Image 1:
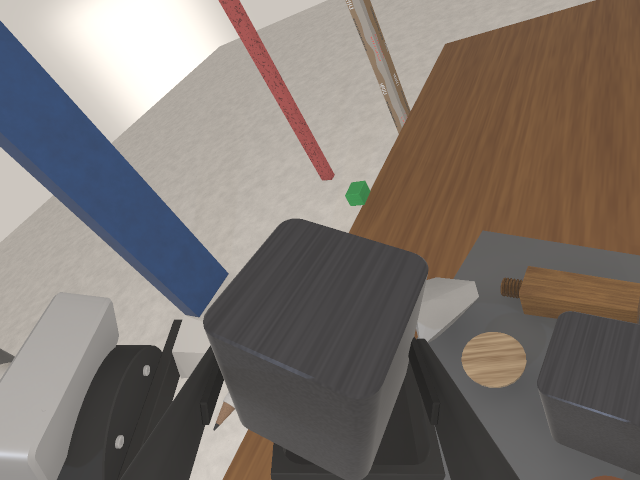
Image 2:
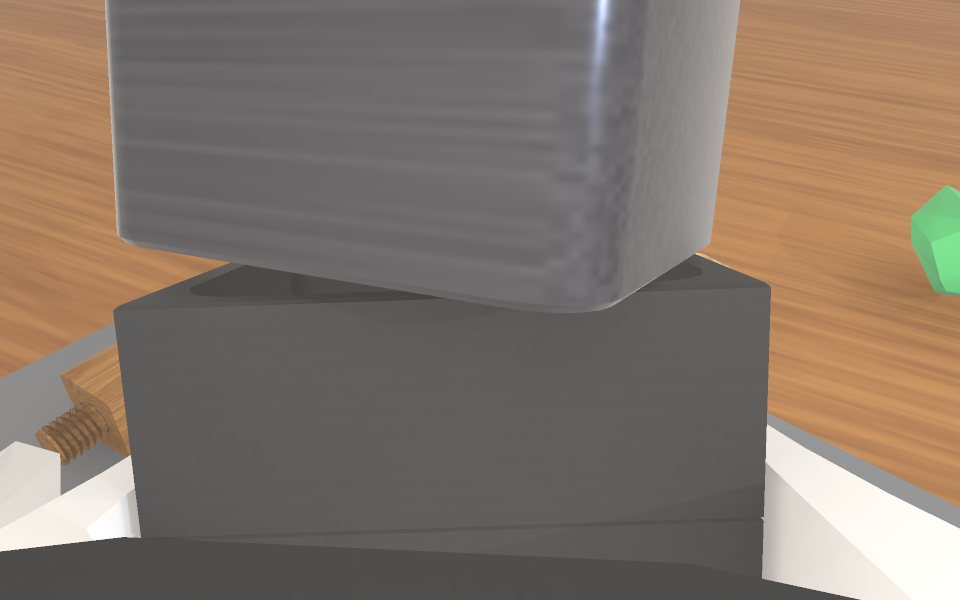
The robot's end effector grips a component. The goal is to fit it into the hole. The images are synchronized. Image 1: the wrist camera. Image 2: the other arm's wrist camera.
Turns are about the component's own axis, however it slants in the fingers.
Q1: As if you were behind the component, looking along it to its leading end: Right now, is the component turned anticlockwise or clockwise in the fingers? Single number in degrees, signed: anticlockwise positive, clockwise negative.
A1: -26
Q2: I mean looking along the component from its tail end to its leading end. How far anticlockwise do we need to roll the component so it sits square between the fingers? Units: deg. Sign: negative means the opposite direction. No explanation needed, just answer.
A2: 26
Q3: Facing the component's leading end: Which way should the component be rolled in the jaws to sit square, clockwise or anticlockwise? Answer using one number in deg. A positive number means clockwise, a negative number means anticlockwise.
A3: 26
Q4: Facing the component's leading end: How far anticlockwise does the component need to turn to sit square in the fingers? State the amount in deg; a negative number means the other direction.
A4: -26
